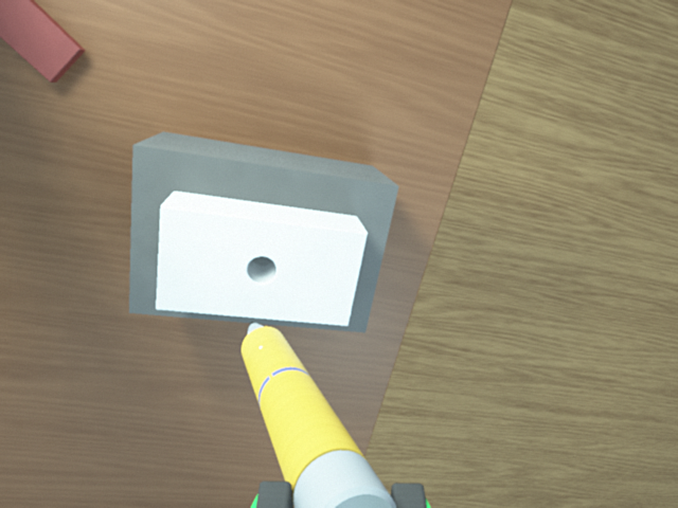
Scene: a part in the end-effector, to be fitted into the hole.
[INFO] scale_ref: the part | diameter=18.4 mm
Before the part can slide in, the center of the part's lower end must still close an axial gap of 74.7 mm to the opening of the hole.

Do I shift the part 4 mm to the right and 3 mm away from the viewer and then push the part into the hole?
No. Swing the part's tail end 9 degrees to the left and 13 degrees away from the viewer, pivoting on its leading end. Then make that move, and push it straight in.
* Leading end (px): (251, 323)
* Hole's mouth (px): (261, 270)
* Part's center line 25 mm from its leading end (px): (259, 339)
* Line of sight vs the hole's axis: 23 degrees
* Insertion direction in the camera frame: [-0.15, -0.35, 0.92]
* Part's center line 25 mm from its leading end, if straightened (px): (249, 351)
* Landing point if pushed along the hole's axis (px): (256, 265)
